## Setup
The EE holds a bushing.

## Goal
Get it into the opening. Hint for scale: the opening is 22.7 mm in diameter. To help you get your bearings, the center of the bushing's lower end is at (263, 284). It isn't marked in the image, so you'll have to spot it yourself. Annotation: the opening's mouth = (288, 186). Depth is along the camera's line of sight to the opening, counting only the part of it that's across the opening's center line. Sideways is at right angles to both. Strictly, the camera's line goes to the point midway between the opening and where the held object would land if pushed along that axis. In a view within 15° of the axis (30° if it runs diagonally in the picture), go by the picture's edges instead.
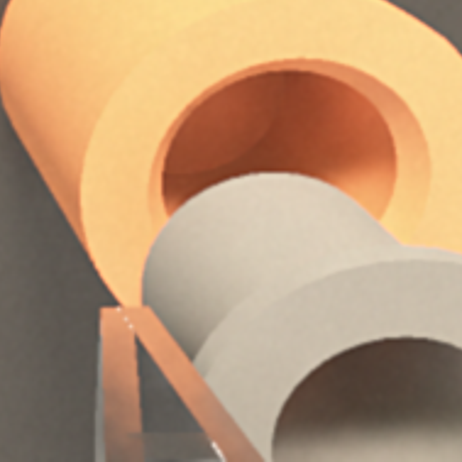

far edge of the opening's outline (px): (359, 265)
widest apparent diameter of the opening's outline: 243 px
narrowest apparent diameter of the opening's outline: 208 px
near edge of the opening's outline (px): (215, 106)
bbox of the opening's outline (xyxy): [169, 77, 408, 290]
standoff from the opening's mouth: 7.5 mm
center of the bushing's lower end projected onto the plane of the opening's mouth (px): (228, 240)
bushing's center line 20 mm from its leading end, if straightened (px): (388, 435)

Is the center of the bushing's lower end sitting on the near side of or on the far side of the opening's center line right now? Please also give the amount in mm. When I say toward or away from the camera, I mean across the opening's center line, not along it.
far side, 0.9 mm

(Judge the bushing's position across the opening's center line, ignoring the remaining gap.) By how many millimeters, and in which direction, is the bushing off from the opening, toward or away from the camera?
0.9 mm away from the camera
